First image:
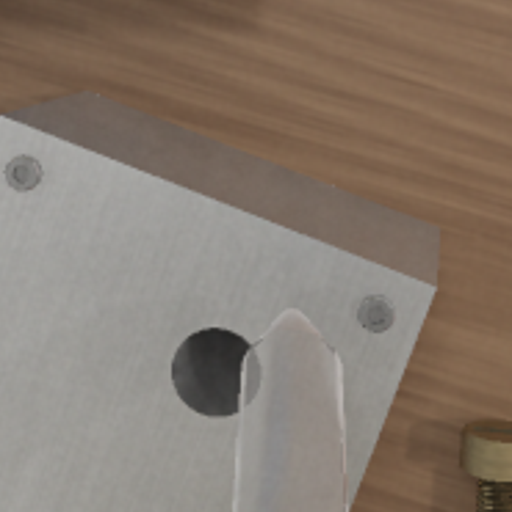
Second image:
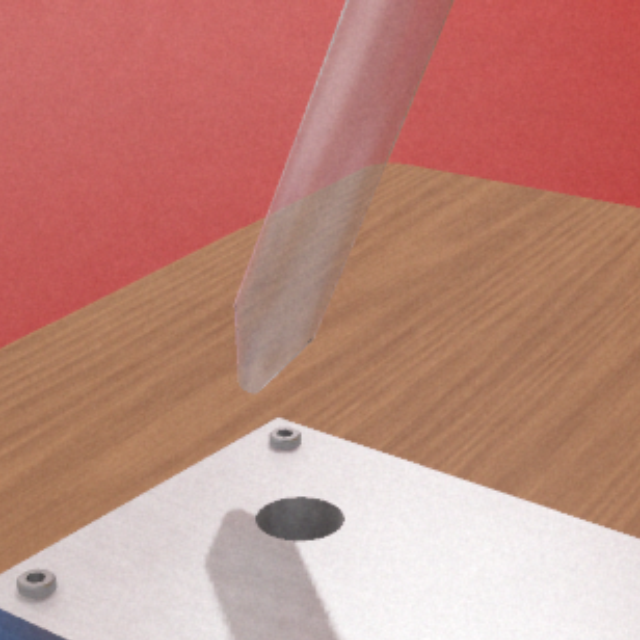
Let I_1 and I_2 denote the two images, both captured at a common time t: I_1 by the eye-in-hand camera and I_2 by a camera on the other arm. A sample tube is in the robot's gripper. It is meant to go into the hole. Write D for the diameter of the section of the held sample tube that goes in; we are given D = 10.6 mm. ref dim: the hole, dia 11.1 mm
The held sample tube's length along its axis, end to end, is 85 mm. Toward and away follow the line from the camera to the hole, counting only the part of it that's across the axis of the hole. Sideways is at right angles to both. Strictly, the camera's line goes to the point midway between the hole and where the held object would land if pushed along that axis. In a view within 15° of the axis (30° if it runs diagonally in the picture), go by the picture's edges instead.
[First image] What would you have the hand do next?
Swing the sample tube's tail end 16 deg to the left and 16 deg toward the viewer, pivoting on its leading end. Shift the sample tube 4.5 mm to the left and 13.7 mm away from the viewer. Then push it straight in.
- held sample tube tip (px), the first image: (292,318)
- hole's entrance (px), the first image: (216,372)
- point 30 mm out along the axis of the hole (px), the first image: (163,457)
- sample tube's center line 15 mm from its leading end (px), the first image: (291,404)
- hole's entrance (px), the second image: (300,518)
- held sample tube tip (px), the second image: (248,387)
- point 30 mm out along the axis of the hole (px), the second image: (295,277)
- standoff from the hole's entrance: 11.4 mm
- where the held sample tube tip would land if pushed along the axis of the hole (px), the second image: (252,469)
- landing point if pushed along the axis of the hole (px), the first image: (303,295)
